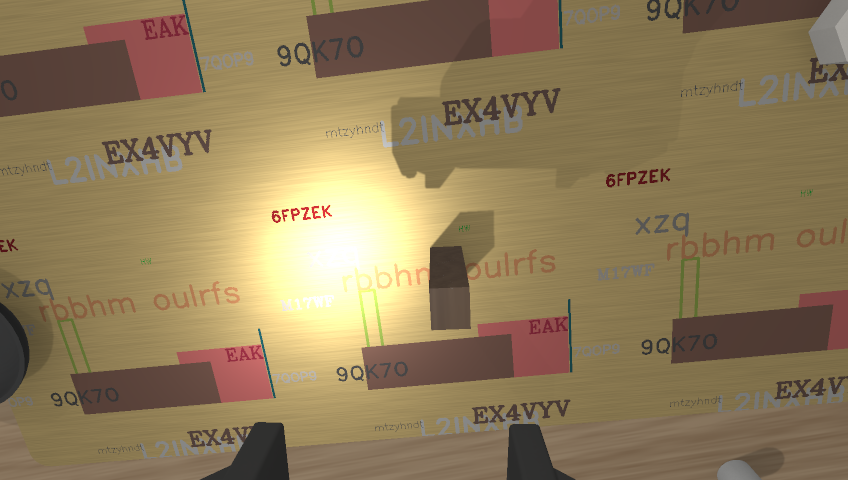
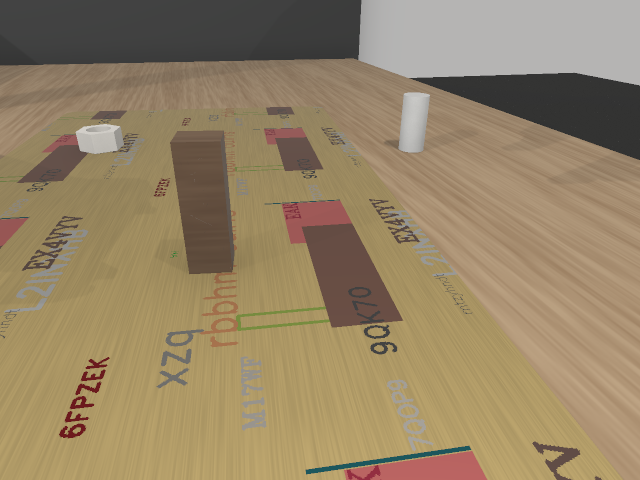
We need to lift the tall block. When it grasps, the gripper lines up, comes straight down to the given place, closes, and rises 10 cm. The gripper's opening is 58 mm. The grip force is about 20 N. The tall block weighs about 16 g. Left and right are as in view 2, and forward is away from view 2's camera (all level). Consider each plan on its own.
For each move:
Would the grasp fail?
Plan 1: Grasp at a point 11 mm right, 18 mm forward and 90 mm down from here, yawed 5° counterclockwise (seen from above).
Yes.
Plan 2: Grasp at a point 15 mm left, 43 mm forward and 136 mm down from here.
Yes.
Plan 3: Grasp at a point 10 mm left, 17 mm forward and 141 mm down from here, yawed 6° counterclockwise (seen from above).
No.
